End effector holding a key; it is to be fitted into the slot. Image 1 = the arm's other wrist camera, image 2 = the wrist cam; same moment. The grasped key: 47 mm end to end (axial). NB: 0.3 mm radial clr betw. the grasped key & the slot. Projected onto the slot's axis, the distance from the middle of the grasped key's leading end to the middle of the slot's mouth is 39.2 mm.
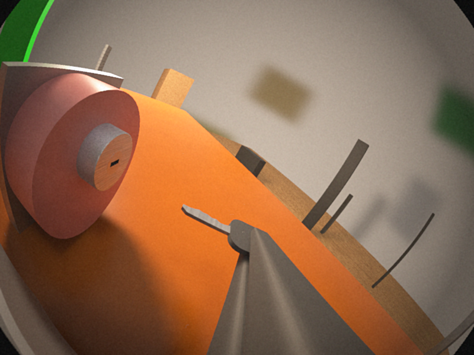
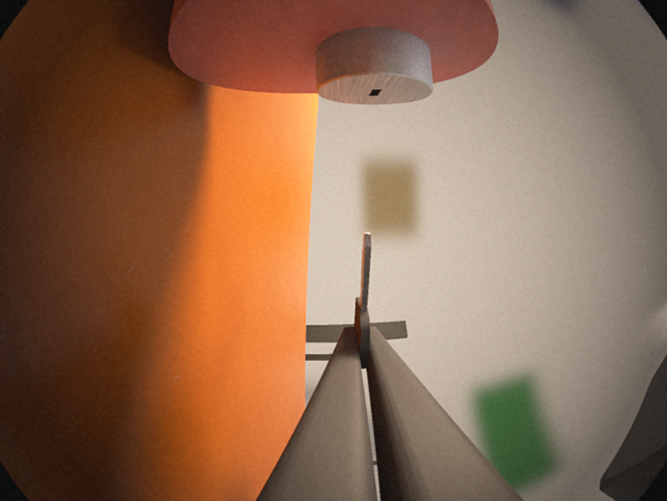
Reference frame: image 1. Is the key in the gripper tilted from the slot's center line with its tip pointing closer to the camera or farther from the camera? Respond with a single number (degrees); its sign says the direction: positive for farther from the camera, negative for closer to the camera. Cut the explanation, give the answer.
-1
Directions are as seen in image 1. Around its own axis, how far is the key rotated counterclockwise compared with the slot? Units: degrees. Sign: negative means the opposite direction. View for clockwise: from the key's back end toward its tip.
0
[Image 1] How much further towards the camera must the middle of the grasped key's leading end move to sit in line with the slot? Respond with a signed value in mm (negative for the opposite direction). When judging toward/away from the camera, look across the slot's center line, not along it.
+1.7
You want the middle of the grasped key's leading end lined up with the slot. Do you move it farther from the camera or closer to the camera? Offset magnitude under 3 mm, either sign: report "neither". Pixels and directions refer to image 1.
neither
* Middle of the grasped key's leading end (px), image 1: (182, 206)
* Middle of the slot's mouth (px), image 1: (114, 162)
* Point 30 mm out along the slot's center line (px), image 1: (166, 192)
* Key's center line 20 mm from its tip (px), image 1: (220, 226)
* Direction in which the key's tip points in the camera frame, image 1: [-0.86, -0.48, -0.18]
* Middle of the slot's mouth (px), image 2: (375, 92)
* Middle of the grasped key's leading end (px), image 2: (367, 233)
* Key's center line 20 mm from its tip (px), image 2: (363, 294)
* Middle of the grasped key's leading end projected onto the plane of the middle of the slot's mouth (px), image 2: (364, 92)
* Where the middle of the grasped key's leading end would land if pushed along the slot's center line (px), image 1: (113, 167)
